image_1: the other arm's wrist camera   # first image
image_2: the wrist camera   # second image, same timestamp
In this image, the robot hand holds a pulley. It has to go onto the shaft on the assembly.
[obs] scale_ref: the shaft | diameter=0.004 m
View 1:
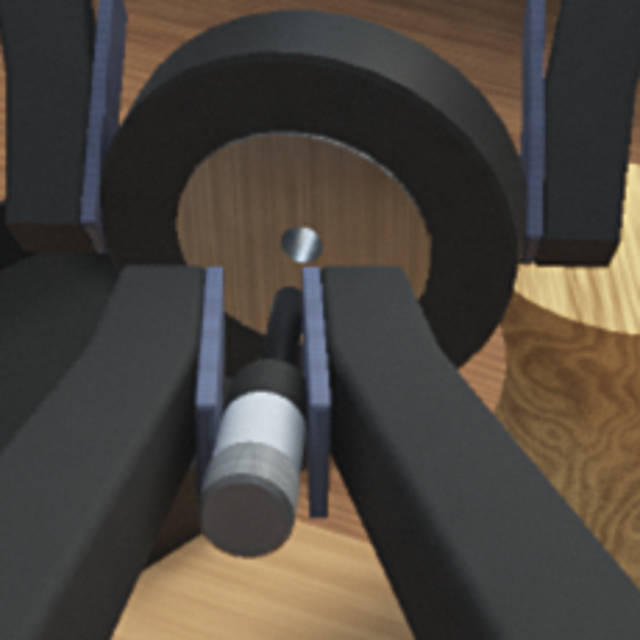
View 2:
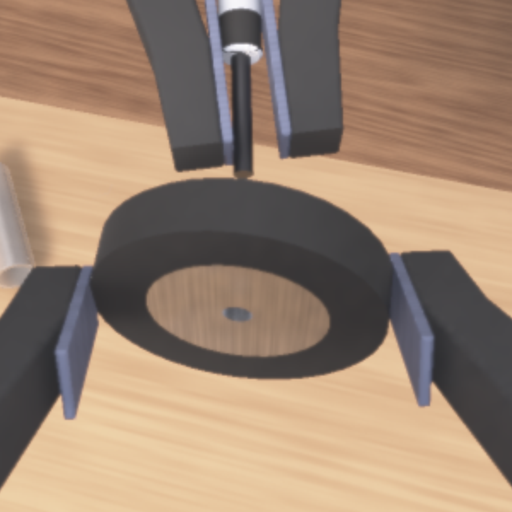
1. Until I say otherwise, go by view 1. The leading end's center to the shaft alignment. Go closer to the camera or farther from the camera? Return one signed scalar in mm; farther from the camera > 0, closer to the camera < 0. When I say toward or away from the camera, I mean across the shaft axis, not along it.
+0.4
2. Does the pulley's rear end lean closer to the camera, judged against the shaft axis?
Yes
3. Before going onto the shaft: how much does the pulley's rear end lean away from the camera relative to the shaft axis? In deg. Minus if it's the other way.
-16
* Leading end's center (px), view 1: x=301, y=244
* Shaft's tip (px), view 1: x=289, y=302
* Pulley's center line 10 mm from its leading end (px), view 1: x=318, y=200
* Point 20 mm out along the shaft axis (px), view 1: x=302, y=240
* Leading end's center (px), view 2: x=245, y=262
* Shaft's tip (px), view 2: x=243, y=174
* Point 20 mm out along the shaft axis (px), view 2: x=245, y=275
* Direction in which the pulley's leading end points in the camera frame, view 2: [0.15, -0.88, 0.46]
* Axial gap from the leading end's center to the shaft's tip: 17.5 mm
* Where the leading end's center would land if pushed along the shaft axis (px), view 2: x=243, y=174
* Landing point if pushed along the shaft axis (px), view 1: x=290, y=299
